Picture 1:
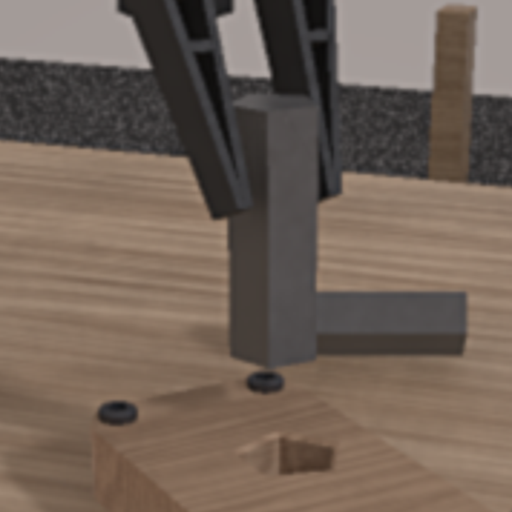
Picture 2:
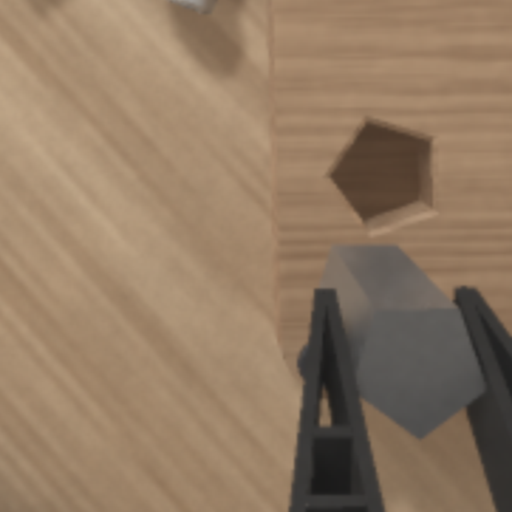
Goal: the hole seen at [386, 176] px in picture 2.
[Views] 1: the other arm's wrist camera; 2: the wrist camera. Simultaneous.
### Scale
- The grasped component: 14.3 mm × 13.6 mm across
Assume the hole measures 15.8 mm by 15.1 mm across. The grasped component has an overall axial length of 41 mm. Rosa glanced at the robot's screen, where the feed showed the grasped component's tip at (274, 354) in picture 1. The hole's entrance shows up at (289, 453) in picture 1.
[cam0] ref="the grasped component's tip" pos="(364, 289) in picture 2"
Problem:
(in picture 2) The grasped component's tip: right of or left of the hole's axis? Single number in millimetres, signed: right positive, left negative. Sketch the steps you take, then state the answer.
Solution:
Tip at (364, 289), hole at (386, 176)
Gap along the axis ≈ 11.3 mm
Pushed straight in, it lands at (353, 276)
Its miss has a component of 34.7 px left
Scale that way ≈ 6.89 px/mm
Offset = 34.7 / 6.89 = 5.0 mm
So: -5.0

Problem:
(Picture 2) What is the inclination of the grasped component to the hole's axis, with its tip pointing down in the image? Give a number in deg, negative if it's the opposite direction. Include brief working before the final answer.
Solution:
Tip at (364, 289)
30 mm back along its center line: (400, 341)
If it were straight, that would be at (402, 335)
The difference has a component of 7.0 px down in the image
At about 8.98 px/mm, that's 7.0 / 8.98 = 0.8 mm
Its rear end leans asin(0.8 / 30) = 2° that way, so its tip points up in the image
So: -2

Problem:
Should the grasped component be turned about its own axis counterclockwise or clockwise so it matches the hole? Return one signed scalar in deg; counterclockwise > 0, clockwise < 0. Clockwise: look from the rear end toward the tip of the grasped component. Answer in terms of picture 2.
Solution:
-18

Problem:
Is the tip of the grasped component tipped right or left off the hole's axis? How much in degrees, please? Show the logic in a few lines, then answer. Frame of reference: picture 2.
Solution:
Tip at (364, 289)
30 mm back along its center line: (400, 341)
If it were straight, that would be at (402, 335)
The difference has a component of 2.0 px left
At about 8.79 px/mm, that's 2.0 / 8.79 = 0.2 mm
Its rear end leans asin(0.2 / 30) = 0° that way
So: 0°

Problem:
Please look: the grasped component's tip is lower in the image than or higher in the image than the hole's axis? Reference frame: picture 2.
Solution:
lower

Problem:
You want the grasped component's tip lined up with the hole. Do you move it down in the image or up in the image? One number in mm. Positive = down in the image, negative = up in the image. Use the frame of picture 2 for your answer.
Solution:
-14.3
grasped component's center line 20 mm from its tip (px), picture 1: (274, 236)
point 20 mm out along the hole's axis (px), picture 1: (290, 336)
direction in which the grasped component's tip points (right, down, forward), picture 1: [-0.01, 0.92, 0.40]
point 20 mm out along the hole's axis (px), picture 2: (411, 189)
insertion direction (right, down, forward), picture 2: [0.01, 0.09, 1.00]
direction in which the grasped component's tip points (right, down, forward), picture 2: [0.01, 0.06, 1.00]
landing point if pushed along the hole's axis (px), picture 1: (274, 416)
